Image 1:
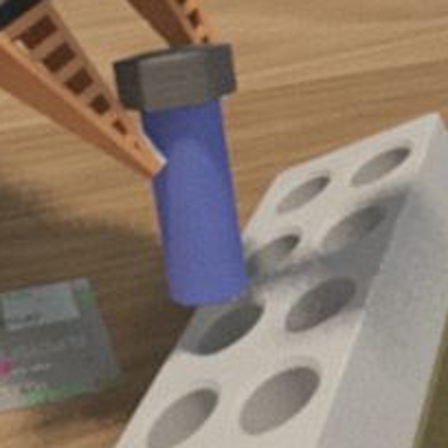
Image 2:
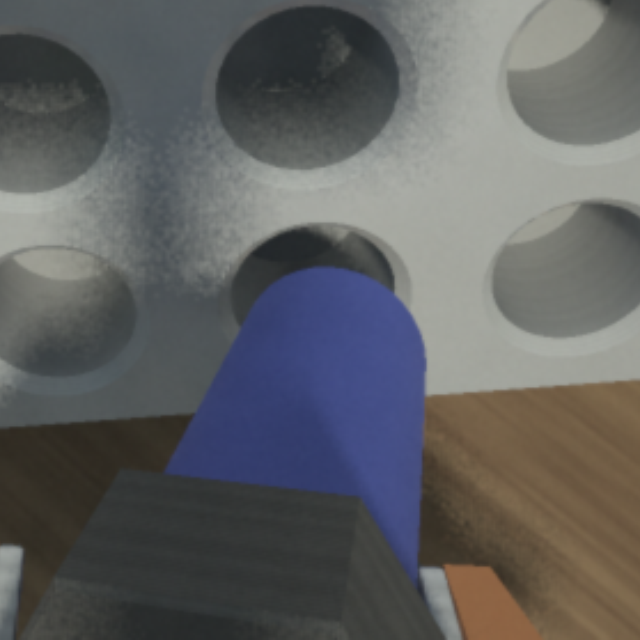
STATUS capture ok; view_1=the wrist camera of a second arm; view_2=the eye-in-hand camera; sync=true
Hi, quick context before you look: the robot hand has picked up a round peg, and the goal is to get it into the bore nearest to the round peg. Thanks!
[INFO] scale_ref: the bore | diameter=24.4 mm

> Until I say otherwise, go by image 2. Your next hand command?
Tilt the round peg's tail end 12.0° to the right and 21.8° further from the camera, pivoting on its tip. Move the round peg 0.7 mm to the left and 2.2 mm further from the camera. Then slide it straight in.
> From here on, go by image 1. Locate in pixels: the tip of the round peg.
(209, 292)
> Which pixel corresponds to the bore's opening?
(227, 324)
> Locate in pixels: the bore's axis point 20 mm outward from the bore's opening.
(192, 275)
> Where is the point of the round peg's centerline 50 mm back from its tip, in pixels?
(184, 132)
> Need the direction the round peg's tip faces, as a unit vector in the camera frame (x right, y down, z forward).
[0.16, 0.96, 0.22]
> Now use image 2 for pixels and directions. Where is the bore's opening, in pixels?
(314, 302)
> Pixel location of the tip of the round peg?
(332, 351)
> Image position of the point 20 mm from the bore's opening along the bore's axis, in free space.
(340, 403)
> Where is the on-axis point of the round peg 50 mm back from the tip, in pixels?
(267, 587)
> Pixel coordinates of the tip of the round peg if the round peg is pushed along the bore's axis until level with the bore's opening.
(316, 290)
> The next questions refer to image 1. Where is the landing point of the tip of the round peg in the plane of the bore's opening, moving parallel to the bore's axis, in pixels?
(232, 324)
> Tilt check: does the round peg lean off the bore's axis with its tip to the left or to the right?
Left
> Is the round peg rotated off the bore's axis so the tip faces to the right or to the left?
Left
